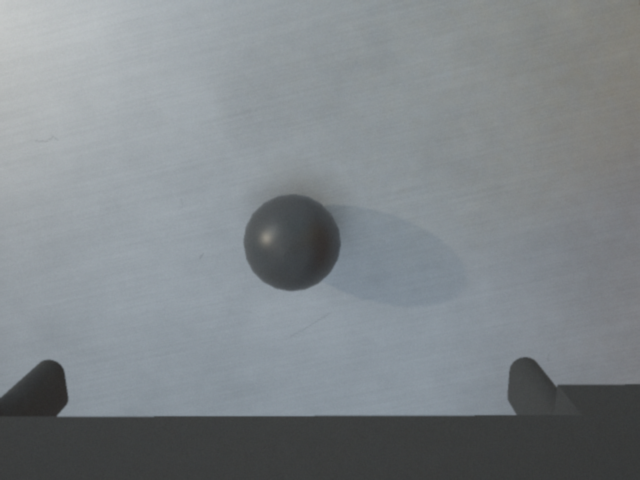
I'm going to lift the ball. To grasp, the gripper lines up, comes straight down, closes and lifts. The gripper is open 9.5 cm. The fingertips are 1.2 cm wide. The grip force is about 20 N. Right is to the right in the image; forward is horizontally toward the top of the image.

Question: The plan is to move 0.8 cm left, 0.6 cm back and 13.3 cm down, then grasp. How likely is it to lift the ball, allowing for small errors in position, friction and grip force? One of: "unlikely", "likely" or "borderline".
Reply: borderline

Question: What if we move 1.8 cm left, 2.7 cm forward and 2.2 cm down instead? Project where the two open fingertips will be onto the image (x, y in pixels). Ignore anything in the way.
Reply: (26, 237) and (411, 233)

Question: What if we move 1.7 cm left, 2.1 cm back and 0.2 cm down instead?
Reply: (11, 456) and (418, 455)

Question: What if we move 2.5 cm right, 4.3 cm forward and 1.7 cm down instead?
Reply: (189, 176) and (607, 171)

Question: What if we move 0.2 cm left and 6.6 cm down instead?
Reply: (157, 282) and (437, 280)
